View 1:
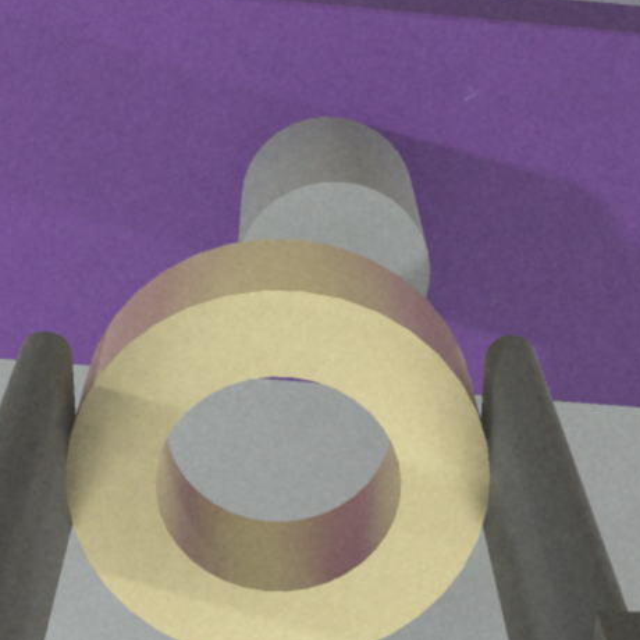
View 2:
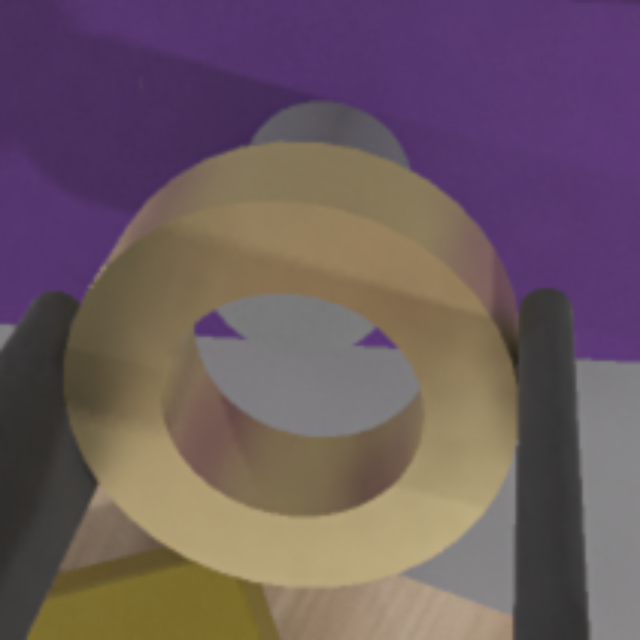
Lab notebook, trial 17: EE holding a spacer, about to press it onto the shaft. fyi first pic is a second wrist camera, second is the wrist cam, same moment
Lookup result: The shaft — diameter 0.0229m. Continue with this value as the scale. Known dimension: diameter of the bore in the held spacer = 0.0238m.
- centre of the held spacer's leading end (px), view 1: (278, 423)
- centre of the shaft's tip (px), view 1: (333, 275)
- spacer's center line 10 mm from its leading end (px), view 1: (278, 468)
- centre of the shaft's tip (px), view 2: (297, 272)
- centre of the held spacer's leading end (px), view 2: (314, 336)
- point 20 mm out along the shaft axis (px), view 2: (269, 356)
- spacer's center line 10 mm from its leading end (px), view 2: (299, 388)
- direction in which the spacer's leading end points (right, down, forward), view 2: [0.01, -0.52, 0.85]
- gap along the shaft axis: 27 mm
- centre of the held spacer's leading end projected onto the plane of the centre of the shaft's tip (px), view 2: (346, 224)
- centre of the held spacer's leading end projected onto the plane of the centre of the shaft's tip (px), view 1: (279, 323)

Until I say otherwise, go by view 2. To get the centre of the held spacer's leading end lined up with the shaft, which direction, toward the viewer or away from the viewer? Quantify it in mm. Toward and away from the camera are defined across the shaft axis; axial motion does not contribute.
8 mm away

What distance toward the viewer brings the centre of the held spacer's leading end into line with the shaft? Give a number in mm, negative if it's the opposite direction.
-8

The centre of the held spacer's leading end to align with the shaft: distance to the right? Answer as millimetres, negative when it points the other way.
-4

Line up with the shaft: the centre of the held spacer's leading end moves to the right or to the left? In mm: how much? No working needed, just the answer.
4 mm left
